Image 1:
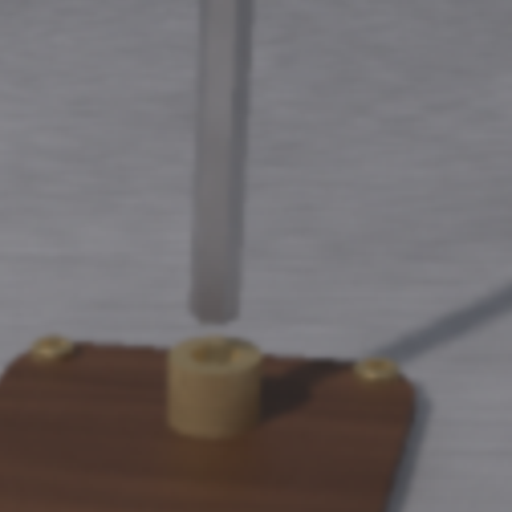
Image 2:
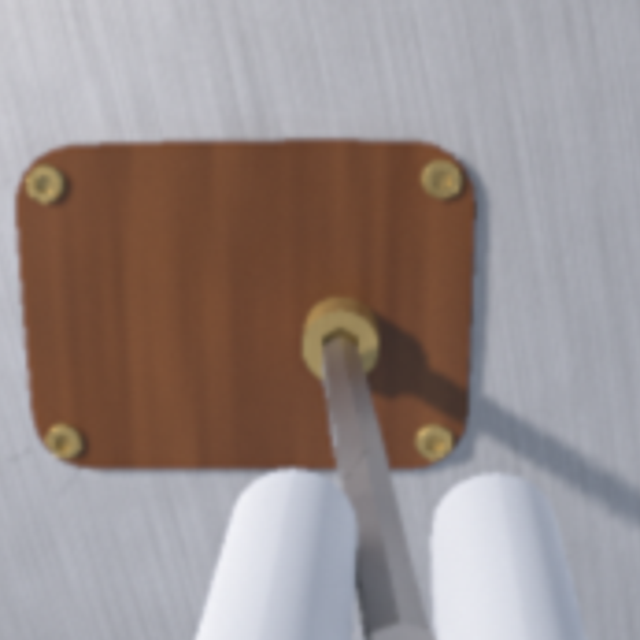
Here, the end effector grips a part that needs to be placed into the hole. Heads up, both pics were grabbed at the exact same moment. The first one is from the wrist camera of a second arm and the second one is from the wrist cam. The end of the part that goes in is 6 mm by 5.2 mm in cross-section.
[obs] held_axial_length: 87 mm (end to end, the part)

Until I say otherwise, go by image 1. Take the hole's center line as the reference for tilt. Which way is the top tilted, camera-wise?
Away from the camera.
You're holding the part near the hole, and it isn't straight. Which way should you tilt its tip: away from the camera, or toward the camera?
away
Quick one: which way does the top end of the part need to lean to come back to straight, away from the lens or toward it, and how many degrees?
Toward the lens, 4°
